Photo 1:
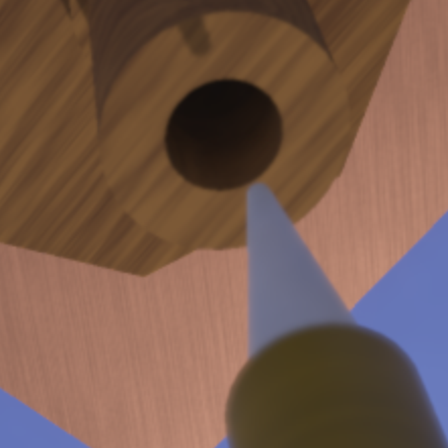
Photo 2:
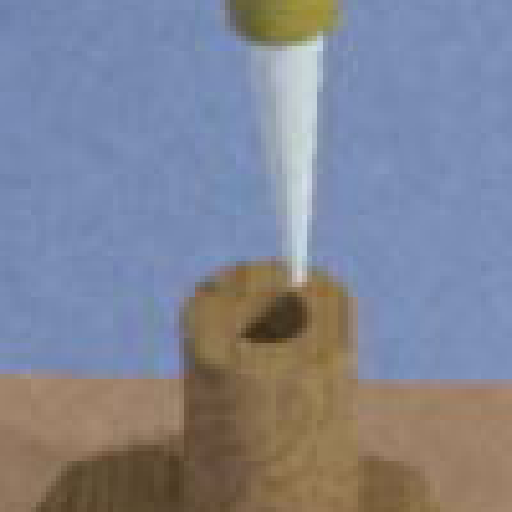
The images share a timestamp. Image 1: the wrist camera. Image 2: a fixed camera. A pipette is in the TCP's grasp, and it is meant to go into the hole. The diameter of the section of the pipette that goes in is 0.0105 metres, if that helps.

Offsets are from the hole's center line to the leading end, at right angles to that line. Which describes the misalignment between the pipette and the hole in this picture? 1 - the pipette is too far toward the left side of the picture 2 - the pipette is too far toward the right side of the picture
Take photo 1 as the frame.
2
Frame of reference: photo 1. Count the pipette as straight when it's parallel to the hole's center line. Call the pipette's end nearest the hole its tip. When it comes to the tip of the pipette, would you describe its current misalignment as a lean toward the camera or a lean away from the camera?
Away
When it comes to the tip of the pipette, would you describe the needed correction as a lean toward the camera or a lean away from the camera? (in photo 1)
Toward
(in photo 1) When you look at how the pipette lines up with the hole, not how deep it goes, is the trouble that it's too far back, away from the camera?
Yes
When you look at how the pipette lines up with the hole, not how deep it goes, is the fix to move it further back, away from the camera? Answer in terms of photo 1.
No
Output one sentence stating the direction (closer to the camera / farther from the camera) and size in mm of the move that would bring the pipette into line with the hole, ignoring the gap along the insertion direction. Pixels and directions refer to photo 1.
Move it 4 mm closer to the camera.
